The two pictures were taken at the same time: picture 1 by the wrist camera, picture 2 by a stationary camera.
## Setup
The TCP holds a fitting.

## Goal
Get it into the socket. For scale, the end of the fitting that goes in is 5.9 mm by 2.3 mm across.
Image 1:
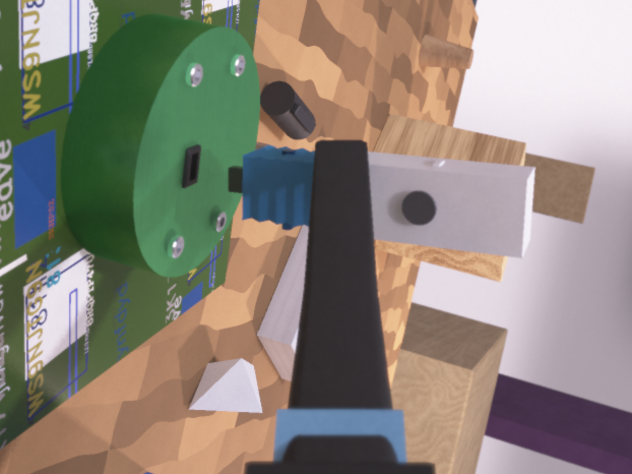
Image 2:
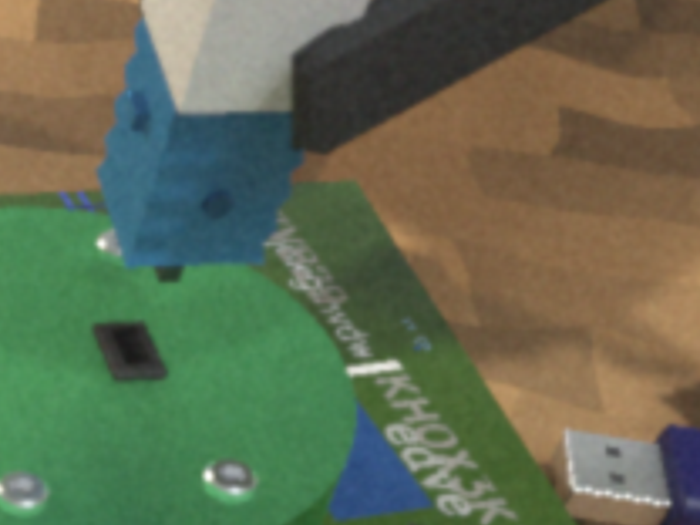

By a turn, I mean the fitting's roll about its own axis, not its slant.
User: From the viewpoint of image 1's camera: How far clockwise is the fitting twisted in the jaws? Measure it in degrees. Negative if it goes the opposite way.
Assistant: 26
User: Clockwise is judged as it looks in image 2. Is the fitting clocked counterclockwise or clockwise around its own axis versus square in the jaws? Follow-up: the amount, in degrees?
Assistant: 26 degrees clockwise
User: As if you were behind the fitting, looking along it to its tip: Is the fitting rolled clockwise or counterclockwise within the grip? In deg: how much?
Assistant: 26 degrees clockwise
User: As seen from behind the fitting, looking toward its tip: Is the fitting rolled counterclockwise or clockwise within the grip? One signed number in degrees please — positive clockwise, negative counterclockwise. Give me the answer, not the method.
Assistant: 26
